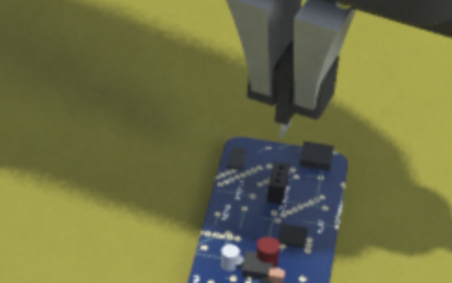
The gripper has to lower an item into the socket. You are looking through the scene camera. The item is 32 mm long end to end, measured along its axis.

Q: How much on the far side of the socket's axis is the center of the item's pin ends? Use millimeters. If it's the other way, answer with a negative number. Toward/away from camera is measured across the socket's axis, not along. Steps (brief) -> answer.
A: Tip at (285, 131), socket at (279, 174)
Gap along the axis ≈ 15.2 mm
Pushed straight in, it lands at (281, 165)
Its miss has a component of 8.4 px further from the camera
Scale that way ≈ 1.94 px/mm
Offset = 8.4 / 1.94 = 4.3 mm
Answer: 4.3
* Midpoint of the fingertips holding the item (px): (290, 95)
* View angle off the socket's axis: 49 deg
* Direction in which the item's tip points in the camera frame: [-0.07, 0.84, 0.54]
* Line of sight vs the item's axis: 53 deg
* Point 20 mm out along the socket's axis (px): (284, 128)
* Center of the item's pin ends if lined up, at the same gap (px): (283, 139)
